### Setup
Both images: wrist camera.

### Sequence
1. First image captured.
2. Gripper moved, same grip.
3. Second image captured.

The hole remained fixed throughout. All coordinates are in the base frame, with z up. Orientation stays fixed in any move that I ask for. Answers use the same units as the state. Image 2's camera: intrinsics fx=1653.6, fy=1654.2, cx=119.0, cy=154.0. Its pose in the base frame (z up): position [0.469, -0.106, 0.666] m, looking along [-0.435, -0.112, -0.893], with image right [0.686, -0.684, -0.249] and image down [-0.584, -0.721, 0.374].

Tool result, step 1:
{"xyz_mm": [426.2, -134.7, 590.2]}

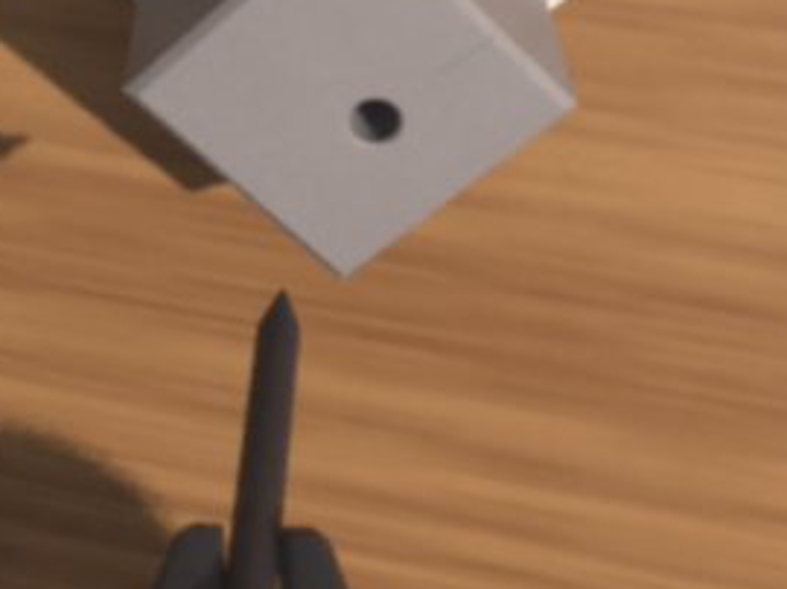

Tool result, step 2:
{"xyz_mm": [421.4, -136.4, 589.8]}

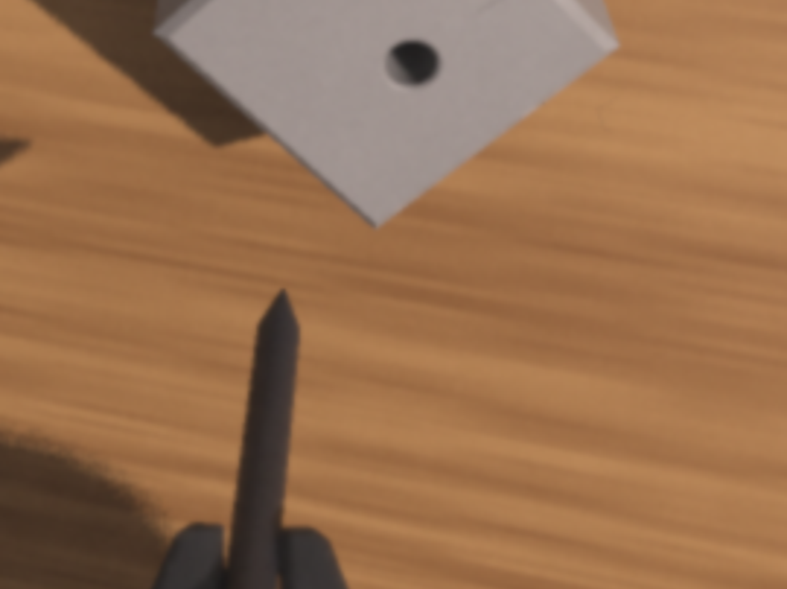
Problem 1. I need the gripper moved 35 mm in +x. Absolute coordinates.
[456.4, -136.4, 589.8]
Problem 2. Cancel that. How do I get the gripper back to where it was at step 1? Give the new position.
[426.2, -134.7, 590.2]
